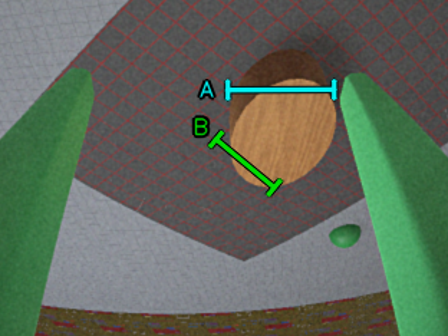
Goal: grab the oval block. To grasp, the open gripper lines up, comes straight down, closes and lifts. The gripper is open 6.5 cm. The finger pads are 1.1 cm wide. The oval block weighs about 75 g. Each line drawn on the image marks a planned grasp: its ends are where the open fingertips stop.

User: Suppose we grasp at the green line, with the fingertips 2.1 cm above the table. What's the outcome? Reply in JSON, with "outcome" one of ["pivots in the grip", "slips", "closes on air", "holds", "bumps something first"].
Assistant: {"outcome": "slips"}
